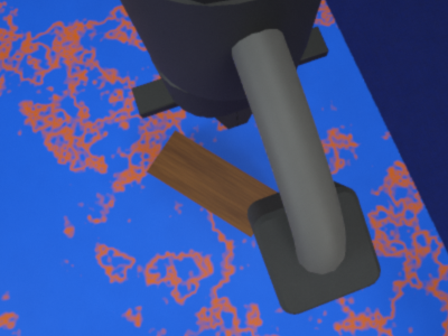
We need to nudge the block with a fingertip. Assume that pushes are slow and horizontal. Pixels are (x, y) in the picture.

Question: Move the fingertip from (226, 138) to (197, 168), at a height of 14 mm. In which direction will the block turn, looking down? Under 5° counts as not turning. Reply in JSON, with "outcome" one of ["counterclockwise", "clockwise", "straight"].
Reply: {"outcome": "counterclockwise"}
